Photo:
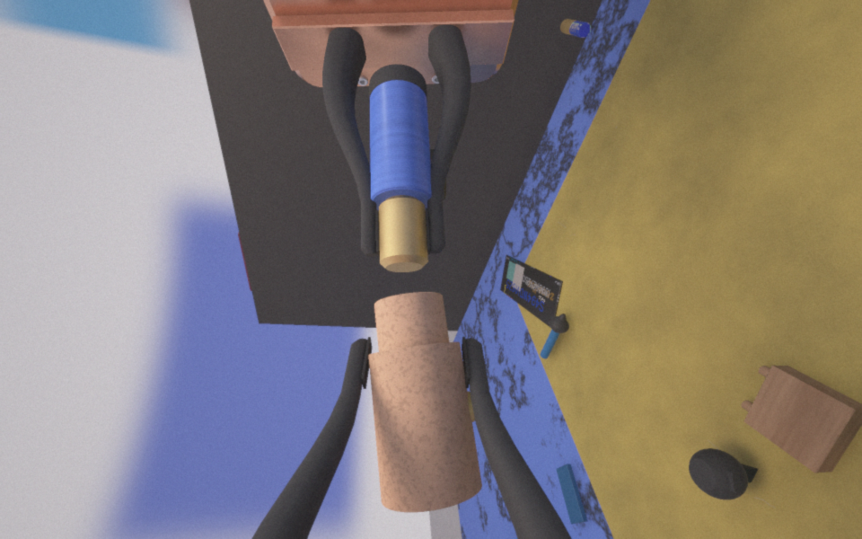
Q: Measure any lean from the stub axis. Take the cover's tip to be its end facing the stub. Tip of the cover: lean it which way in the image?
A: Right
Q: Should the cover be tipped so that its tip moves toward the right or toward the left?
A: Its tip should move toward the right.
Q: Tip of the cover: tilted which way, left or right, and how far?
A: 5° to the left
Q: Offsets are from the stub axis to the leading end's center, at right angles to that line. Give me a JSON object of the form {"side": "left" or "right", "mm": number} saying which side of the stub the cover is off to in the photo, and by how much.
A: {"side": "right", "mm": 1.0}
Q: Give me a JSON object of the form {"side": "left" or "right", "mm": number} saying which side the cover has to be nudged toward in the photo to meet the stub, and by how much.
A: {"side": "left", "mm": 1.0}
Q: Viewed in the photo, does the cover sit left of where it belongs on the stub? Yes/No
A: No
